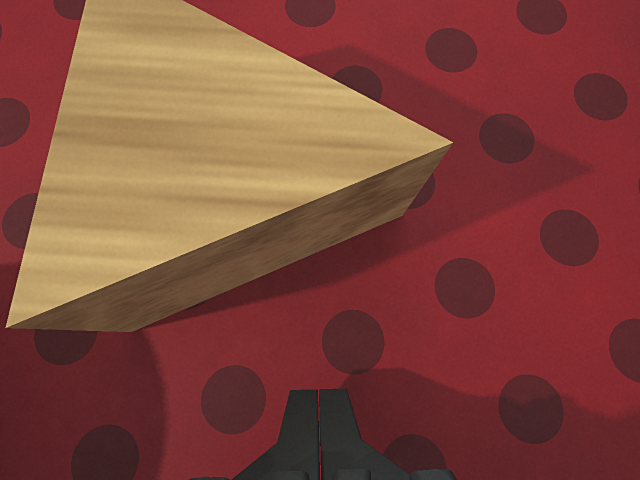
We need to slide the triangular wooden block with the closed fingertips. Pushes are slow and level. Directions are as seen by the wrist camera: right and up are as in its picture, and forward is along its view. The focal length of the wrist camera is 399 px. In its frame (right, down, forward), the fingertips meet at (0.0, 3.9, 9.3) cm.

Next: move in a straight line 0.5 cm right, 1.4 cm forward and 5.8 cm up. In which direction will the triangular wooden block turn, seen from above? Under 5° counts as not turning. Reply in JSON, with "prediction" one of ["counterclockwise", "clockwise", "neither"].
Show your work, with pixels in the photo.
The push goes from (318, 406) to (337, 168).
In the photo, it goes mostly up.
The center of mass is at (217, 175). Projected to the push's height, it's at (229, 194).
The push's line passes right of the center of mass.
Pushing up, right of the center of mass, turns it counterclockwise.
Answer: {"prediction": "counterclockwise"}
